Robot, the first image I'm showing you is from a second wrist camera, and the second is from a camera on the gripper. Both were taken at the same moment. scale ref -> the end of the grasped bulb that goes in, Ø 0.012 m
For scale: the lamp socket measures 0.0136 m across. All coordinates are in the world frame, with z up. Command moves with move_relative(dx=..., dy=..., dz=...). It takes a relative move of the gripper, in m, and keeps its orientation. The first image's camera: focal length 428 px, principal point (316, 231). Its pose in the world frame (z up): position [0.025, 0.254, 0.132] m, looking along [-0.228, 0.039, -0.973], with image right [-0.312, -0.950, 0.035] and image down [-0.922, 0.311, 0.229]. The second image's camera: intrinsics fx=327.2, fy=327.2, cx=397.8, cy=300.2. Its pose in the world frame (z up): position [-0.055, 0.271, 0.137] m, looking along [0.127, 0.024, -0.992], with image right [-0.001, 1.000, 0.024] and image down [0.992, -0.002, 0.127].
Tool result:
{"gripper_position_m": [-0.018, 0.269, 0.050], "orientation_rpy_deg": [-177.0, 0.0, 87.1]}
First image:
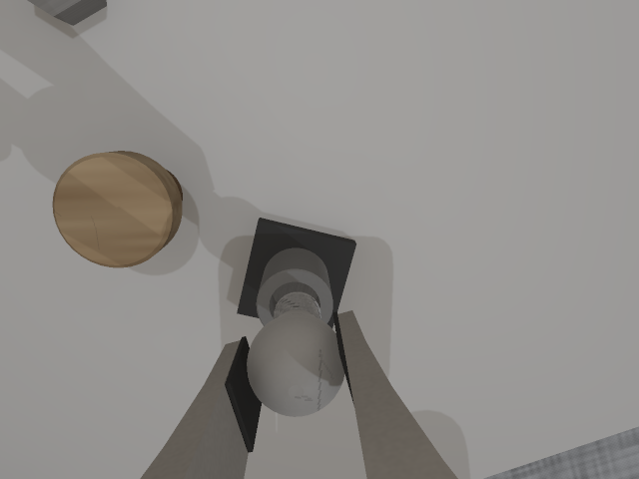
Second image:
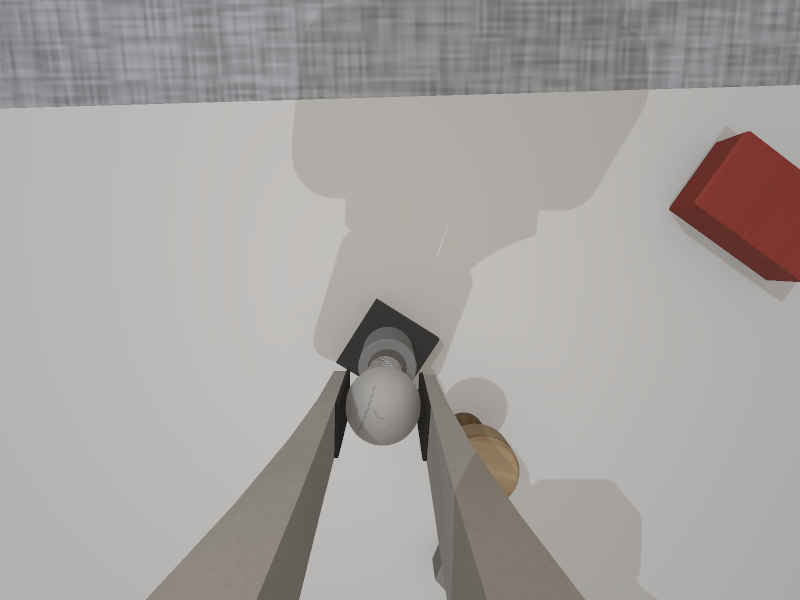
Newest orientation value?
[-177.0, 0.0, 87.1]

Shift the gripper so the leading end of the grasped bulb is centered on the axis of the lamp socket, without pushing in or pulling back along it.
move_relative(dx=0.000, dy=0.001, dz=0.000)

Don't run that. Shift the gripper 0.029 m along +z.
move_relative(dx=0.000, dy=0.000, dz=0.029)
